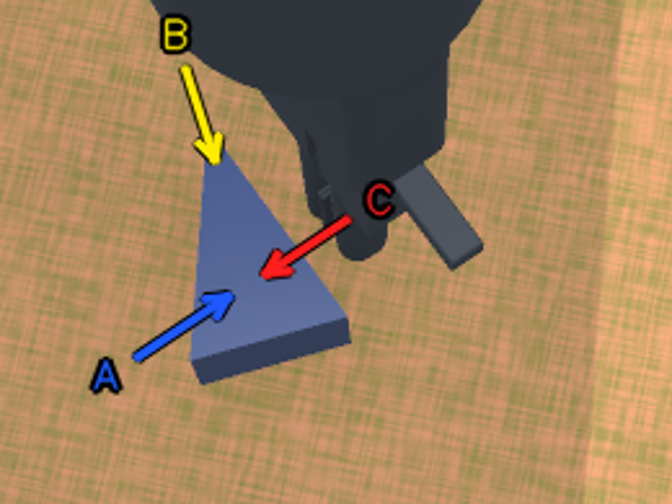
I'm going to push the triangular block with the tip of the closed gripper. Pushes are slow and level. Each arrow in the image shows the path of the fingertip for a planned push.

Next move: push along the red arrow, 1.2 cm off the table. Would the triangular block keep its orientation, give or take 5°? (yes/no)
yes
